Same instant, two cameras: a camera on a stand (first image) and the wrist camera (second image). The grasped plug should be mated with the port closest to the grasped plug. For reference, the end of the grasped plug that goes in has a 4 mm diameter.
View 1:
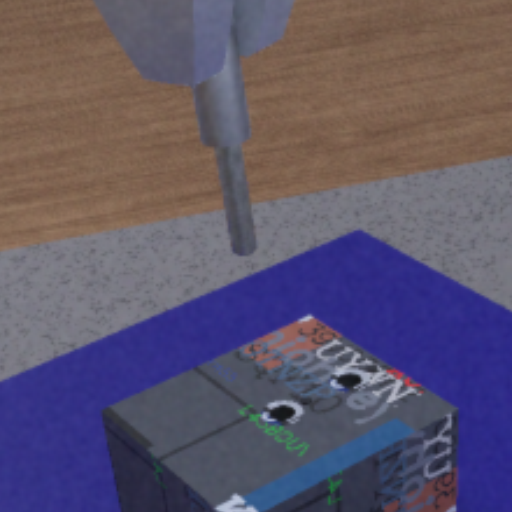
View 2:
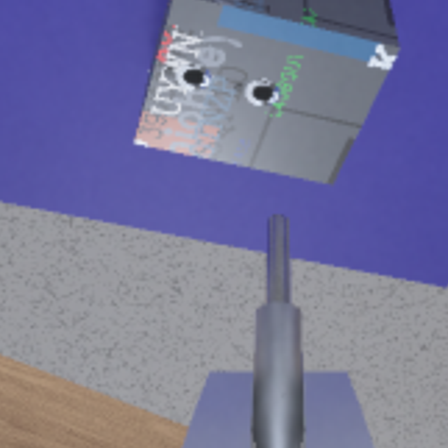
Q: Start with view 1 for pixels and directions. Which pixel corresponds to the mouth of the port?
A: (282, 413)
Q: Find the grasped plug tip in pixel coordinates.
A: (245, 251)
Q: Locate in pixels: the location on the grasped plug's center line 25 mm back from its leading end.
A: (218, 89)
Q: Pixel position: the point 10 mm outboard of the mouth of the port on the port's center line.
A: (277, 363)
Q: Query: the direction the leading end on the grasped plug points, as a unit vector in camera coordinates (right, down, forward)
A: [0.12, 0.78, 0.61]
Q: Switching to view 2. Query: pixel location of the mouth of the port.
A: (262, 92)
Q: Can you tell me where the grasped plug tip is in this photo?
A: (278, 218)
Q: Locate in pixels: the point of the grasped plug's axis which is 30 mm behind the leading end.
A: (278, 391)
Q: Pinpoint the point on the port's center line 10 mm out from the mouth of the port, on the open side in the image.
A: (262, 126)
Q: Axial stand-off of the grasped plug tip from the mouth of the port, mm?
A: 31.4 mm
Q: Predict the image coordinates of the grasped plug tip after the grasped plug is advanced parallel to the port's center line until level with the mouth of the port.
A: (278, 99)
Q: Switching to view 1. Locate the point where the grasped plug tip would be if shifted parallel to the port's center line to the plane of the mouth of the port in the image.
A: (261, 419)
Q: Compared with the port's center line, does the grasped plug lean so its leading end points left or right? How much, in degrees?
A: right, 3°
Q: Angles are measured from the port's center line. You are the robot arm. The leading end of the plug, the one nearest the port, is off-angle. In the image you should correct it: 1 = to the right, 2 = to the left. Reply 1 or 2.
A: 2
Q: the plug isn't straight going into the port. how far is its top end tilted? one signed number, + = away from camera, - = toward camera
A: +3°
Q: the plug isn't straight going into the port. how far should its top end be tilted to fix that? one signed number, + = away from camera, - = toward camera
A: -3°
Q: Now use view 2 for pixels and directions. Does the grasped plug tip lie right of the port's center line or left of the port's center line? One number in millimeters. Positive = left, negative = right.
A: -3.2
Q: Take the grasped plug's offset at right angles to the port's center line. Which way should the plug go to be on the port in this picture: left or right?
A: left
